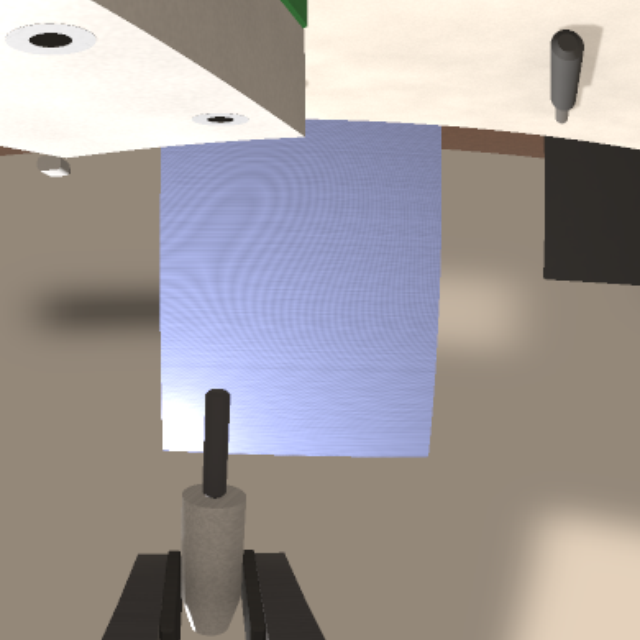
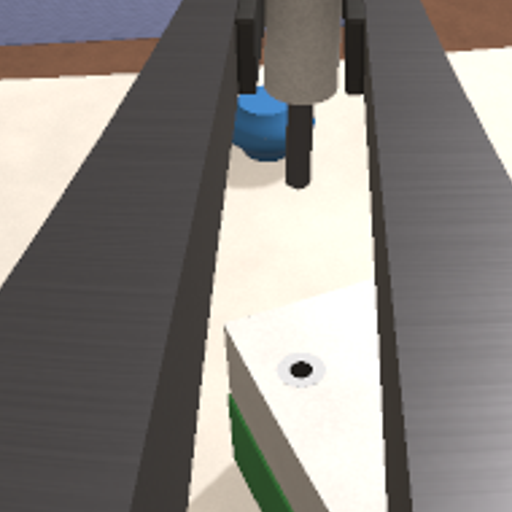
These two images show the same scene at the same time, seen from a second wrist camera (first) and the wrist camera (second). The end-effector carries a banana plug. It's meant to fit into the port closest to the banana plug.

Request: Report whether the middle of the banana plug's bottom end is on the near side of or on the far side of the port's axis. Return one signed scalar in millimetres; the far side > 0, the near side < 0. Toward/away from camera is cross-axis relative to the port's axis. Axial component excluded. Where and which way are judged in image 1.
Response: 0.5

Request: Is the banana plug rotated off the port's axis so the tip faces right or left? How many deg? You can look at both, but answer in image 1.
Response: 2° right

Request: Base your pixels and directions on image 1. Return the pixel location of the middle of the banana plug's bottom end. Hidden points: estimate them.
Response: (218, 390)

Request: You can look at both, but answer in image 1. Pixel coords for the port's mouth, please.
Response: (220, 119)

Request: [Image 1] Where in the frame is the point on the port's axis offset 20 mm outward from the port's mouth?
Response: (218, 247)

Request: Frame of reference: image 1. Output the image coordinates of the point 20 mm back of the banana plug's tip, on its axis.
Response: (213, 506)

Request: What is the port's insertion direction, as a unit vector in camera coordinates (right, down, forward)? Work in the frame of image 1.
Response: [0.01, -0.99, -0.16]

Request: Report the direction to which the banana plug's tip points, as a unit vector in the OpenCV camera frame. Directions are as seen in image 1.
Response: [0.05, -0.99, -0.15]

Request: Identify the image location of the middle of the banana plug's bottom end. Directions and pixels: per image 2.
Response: (297, 184)

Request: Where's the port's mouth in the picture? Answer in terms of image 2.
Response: (301, 369)

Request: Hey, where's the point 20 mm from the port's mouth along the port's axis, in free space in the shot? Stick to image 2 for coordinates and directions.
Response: (299, 291)

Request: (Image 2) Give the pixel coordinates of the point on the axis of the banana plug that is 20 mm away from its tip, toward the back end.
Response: (301, 73)

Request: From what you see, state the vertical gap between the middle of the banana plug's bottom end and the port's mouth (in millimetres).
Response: 42.5

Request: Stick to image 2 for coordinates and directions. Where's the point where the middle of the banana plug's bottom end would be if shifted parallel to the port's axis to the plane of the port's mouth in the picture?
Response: (301, 368)

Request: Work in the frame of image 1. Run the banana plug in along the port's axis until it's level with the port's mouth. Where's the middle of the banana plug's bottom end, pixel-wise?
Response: (220, 120)

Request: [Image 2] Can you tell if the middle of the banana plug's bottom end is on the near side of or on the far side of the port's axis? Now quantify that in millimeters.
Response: 0.5 mm to the far side
